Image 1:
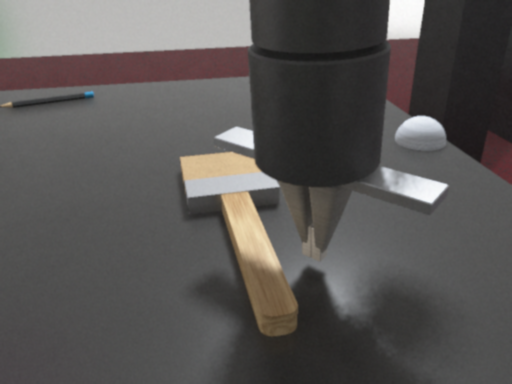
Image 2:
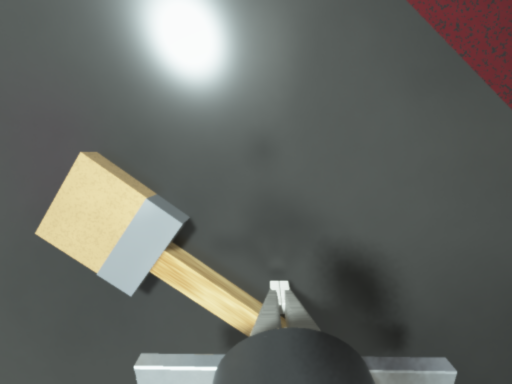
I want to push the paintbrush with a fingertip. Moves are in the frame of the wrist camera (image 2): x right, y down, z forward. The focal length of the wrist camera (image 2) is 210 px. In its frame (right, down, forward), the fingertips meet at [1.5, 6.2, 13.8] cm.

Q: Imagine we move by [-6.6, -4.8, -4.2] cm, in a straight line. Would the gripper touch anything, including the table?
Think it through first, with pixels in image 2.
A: Path of the gripper's tip: [279, 285] to [146, 221]
Height above the table: 0.7 cm to 4.1 cm
Nothing is in the way.
Answer: No

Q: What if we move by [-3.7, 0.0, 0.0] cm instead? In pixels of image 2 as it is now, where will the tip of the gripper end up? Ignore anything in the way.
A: [223, 285]
